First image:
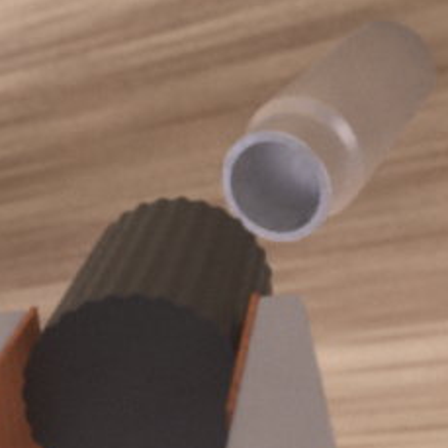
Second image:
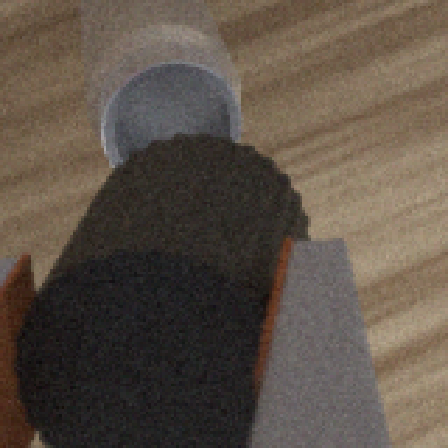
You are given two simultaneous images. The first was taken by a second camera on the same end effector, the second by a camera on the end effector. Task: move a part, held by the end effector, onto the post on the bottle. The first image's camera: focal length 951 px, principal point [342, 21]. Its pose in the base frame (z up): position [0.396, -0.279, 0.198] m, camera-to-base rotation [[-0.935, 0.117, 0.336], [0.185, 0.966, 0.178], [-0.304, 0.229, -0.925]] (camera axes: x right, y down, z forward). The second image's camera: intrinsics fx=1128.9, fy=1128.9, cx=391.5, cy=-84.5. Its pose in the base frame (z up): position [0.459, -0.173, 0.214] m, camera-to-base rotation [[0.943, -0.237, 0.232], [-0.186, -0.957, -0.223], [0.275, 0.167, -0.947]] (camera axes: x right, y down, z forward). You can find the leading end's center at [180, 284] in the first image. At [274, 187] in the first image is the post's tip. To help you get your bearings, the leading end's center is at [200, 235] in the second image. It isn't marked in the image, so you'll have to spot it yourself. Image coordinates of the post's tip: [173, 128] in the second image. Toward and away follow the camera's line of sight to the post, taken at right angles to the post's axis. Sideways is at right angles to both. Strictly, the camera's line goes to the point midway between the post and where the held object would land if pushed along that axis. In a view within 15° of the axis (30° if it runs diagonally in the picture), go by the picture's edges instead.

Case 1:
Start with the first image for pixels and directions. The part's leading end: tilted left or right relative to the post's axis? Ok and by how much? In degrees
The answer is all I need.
left, 11 deg
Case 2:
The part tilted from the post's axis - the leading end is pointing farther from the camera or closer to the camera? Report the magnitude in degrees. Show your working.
Leading end at [180, 284]
20 mm back along its center line: [146, 374]
If it were straight, that would be at [94, 374]
The difference has a component of 30.9 px closer to the camera
At about 7.2 px/mm, that's 30.9 / 7.2 = 4.3 mm
Its back end leans asin(4.3 / 20) = 12° that way, so its leading end points farther from the camera
=> farther, 12 deg
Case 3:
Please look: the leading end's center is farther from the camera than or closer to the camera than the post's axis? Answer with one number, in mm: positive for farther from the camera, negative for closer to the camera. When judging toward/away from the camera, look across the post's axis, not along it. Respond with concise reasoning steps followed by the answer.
The first image: leading end at [180, 284], post at [274, 187]
The second image: leading end at [200, 235], post at [173, 128]
Let g be the gap along the axis, d the offset away from the first image's camera, and s the offset to the right in the first image
s ≈ -0.2 mm
In the first image it looks 16.8 mm out along the axis: 0.53 g + 0.85 d = 16.8
In the second image it looks 11.7 mm out along the axis: 0.35 g - 0.57 d - 0.74 s = 11.7
Solving: g = 32.3 mm, d = -0.4 mm
=> -0.4
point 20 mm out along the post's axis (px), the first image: [221, 244]
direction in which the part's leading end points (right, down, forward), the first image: [0.02, -0.21, 0.98]
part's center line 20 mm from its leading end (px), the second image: [160, 343]
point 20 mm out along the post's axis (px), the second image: [188, 187]
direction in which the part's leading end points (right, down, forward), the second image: [0.02, -0.21, 0.98]
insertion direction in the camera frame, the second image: [-0.28, -0.17, 0.95]
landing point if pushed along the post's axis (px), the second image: [173, 131]
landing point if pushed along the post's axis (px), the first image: [274, 185]
